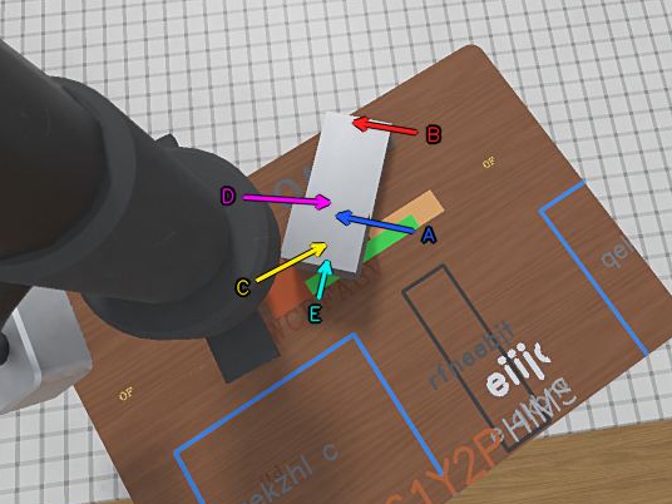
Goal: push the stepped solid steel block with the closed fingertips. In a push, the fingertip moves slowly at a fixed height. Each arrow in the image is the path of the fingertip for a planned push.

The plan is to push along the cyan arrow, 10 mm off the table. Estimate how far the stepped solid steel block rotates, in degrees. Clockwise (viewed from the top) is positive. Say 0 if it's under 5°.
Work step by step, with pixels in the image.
The push goes from [319, 297] to [327, 262].
In the image, it goes mostly up.
The center of mass is at [336, 211].
The push's line passes through the center of mass.
Pushing up, through the center of mass, slides it with almost no turn.
Answer: 0
